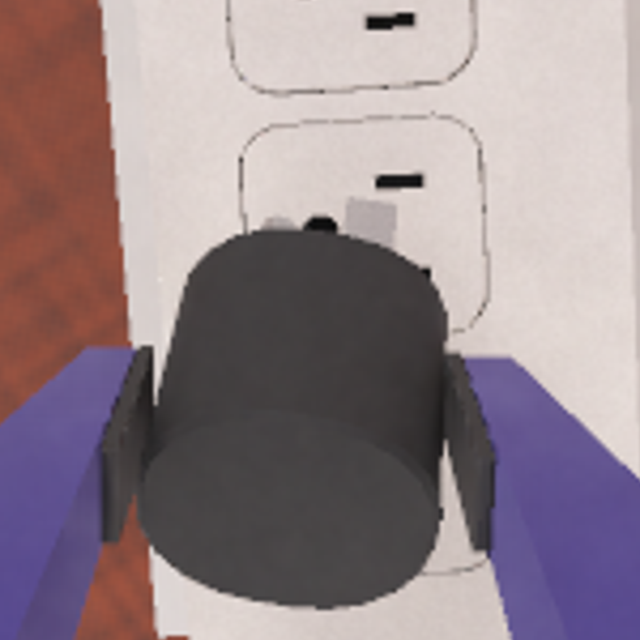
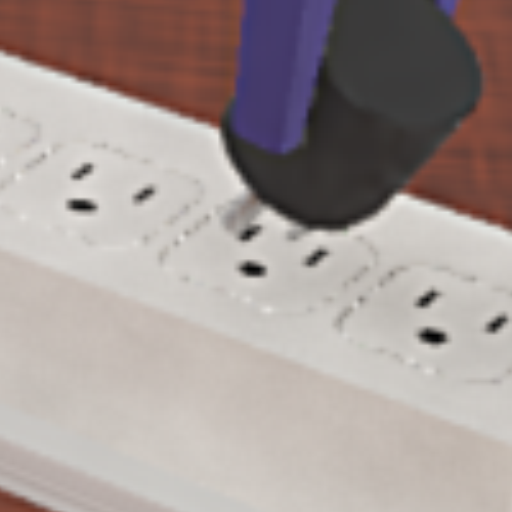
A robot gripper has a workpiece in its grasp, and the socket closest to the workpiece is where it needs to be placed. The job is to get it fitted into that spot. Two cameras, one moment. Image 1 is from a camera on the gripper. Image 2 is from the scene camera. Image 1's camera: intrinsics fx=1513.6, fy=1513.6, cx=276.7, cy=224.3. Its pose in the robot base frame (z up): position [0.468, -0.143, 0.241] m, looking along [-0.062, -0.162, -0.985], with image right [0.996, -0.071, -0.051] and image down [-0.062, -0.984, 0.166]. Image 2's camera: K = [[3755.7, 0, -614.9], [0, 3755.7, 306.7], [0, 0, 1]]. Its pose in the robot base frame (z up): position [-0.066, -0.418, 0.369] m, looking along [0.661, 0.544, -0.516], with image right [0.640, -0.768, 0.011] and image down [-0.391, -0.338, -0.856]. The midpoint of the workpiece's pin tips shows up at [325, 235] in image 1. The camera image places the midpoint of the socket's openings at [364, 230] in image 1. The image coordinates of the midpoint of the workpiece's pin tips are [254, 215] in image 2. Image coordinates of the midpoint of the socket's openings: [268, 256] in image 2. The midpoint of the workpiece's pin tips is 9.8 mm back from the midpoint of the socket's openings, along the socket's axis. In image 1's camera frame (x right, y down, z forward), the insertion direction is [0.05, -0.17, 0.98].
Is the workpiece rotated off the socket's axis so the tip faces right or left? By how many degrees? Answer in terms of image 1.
4° right
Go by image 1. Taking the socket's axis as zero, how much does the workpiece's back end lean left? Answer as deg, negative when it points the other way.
4
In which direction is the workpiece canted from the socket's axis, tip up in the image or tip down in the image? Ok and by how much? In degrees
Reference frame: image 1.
29° up
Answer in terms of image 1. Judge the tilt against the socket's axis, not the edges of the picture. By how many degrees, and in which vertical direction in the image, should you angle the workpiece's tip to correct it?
29° down
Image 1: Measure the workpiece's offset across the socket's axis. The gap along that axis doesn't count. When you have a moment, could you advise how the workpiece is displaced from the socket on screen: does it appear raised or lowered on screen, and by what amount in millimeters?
Raised, 1.1 mm
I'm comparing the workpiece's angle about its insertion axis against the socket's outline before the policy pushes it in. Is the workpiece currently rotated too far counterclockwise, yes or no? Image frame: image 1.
No.
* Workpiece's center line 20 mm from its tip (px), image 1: [310, 341]
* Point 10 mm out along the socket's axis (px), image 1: [364, 244]
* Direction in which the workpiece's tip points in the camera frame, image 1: [0.11, -0.62, 0.78]
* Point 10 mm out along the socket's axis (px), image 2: [276, 206]
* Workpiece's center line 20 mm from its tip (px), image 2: [313, 147]
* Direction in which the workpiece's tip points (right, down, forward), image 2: [-0.31, 0.55, 0.78]
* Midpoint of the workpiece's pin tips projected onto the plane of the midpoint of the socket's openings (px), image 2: [247, 264]
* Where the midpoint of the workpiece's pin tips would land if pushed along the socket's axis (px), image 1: [326, 222]
